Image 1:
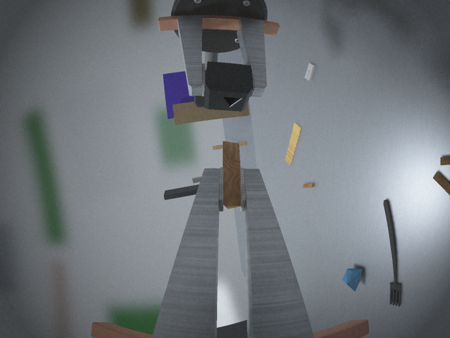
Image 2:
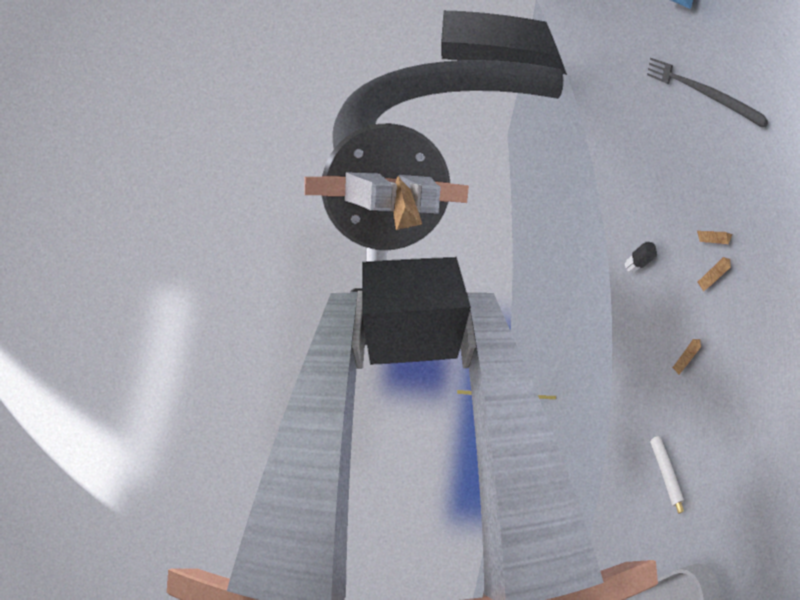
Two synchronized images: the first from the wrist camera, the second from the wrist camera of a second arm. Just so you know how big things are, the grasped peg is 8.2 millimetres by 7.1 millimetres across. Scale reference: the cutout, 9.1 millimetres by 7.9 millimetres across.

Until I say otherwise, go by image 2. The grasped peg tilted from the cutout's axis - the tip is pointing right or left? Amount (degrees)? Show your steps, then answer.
Tip at [407, 220]
30 mm back along its center line: [400, 187]
If it were straight, that would be at [400, 175]
The difference has a component of 2.0 px left
At about 2.64 px/mm, that's 2.0 / 2.64 = 0.8 mm
Its rear end leans asin(0.8 / 30) = 2° that way, so its tip points right
Answer: Right, 2°

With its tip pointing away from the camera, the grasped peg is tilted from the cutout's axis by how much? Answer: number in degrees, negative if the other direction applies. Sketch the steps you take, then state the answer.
Tip at [407, 220]
30 mm back along its center line: [400, 187]
If it were straight, that would be at [400, 175]
The difference has a component of 11.1 px farther from the camera
At about 2.26 px/mm, that's 11.1 / 2.26 = 4.9 mm
Its rear end leans asin(4.9 / 30) = 9° that way, so its tip points closer to the camera
Answer: -9

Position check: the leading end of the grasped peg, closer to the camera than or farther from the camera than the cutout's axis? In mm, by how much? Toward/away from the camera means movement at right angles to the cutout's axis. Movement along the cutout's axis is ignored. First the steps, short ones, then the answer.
Tip at [407, 220], cutout at [416, 284]
Gap along the axis ≈ 21.9 mm
Pushed straight in, it lands at [415, 270]
Its miss has a component of 14.3 px closer to the camera
Scale that way ≈ 2.67 px/mm
Offset = 14.3 / 2.67 = 5.4 mm
Answer: Closer, 5.4 mm

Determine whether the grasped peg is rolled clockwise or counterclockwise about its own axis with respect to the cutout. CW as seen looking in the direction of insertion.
Clockwise
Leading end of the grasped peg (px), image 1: [229, 144]
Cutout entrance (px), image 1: [231, 100]
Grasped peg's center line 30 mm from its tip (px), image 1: [231, 206]
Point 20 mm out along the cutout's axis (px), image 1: [231, 136]
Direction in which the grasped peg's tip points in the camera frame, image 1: [-0.02, -0.91, 0.42]
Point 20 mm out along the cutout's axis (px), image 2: [409, 238]
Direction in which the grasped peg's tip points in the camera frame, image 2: [0.08, 0.64, -0.77]
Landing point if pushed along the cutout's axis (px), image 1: [229, 106]

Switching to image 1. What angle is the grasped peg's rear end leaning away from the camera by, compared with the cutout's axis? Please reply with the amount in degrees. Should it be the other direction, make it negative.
-9
